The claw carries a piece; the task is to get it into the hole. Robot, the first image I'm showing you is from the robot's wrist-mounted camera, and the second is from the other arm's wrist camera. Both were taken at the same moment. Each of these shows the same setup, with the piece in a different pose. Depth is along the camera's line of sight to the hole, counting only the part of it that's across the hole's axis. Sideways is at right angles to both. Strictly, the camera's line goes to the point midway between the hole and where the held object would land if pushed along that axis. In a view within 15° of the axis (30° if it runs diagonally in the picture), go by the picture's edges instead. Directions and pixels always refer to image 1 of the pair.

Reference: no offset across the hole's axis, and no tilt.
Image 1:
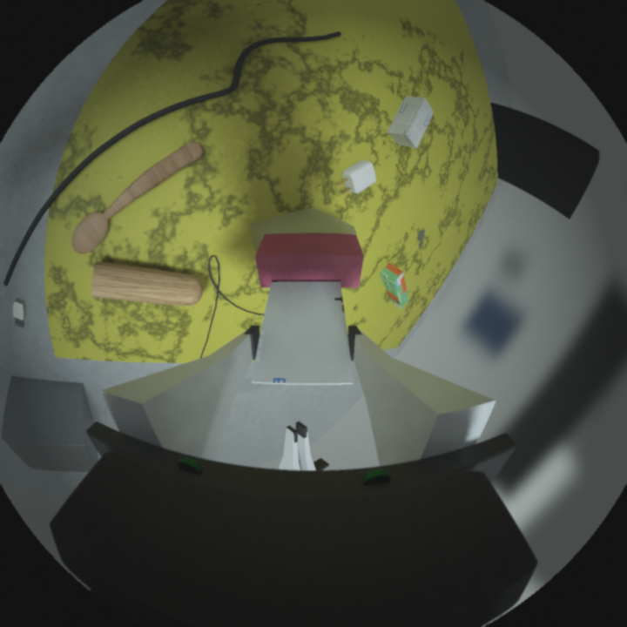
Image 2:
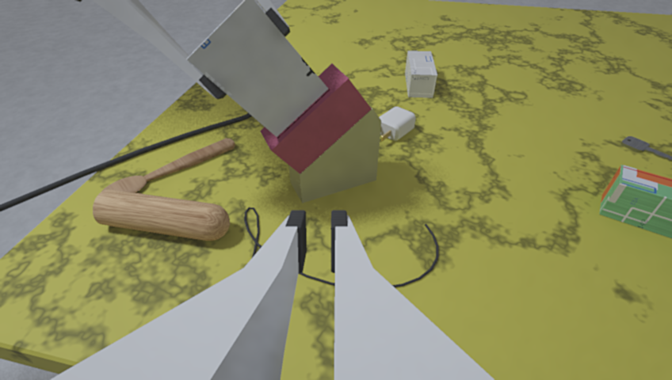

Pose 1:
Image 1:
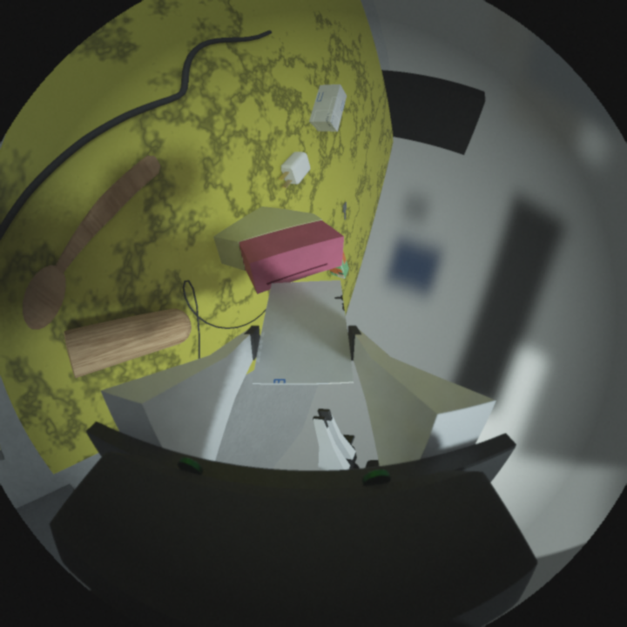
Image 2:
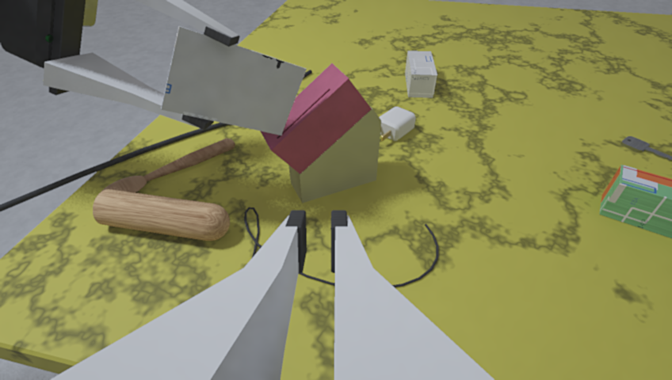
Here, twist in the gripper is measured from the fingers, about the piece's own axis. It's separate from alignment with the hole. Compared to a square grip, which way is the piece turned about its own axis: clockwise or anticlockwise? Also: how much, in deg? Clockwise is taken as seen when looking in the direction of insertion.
3° anticlockwise
